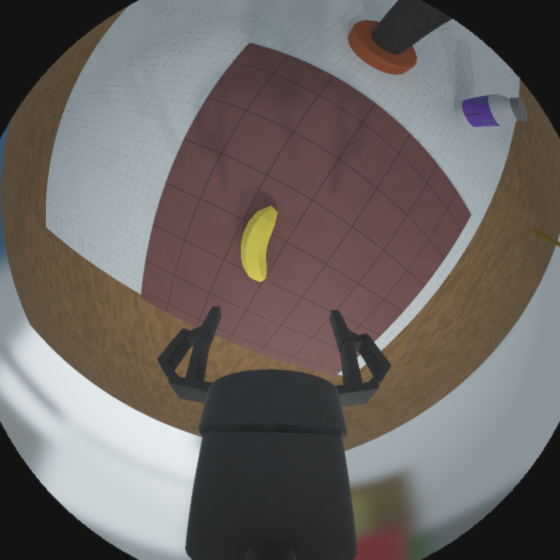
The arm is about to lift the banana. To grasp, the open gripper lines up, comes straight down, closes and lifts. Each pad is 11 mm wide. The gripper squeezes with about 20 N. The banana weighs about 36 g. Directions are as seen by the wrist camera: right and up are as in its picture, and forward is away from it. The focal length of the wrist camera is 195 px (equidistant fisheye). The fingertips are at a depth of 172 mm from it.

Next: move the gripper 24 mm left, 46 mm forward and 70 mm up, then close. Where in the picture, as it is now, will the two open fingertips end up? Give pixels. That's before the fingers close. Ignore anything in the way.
(213, 245) and (299, 246)

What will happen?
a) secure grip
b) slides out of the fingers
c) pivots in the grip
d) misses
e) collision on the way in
a
